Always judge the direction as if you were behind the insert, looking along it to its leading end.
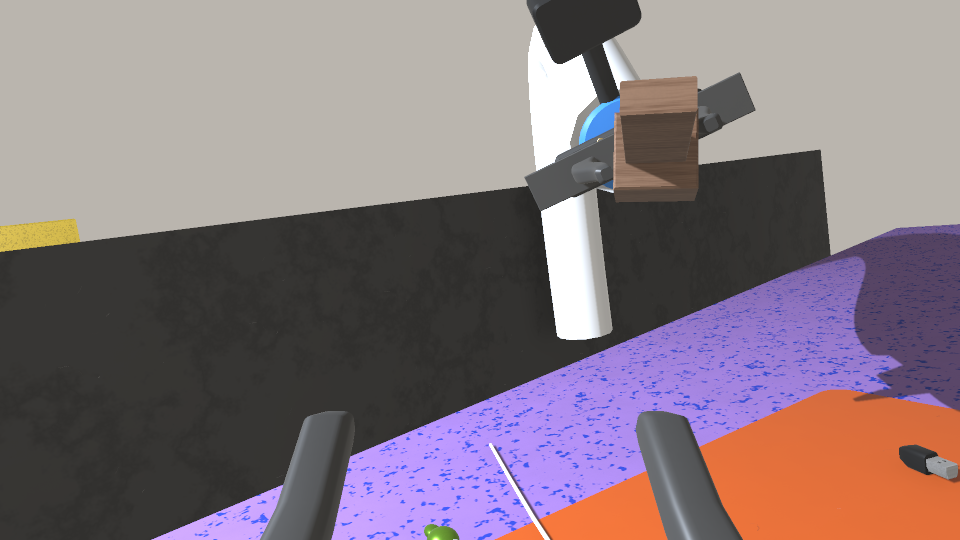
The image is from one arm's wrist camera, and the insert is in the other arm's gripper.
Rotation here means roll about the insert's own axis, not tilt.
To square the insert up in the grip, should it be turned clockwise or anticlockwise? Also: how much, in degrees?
24.7 deg clockwise
